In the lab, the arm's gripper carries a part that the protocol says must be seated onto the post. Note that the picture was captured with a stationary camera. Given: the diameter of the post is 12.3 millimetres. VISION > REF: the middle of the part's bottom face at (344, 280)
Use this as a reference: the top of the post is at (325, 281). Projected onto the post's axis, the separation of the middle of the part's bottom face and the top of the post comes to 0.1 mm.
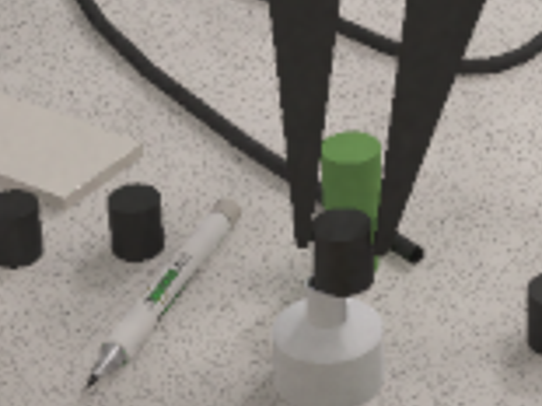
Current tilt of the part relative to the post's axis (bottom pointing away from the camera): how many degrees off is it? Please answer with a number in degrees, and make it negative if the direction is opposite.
0.0

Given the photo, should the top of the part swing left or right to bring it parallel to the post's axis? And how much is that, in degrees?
0.0°

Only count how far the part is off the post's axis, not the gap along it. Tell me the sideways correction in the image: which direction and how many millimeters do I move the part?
Left, 5.6 mm

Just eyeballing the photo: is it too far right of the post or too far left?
It's too far right.
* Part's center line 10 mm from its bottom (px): (343, 252)
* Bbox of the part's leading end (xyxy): [313, 262, 374, 298]
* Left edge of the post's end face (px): (304, 282)
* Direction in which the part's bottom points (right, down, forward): [0.03, 0.91, 0.42]
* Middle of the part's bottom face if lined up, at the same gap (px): (325, 280)
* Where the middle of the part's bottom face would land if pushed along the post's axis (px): (344, 280)
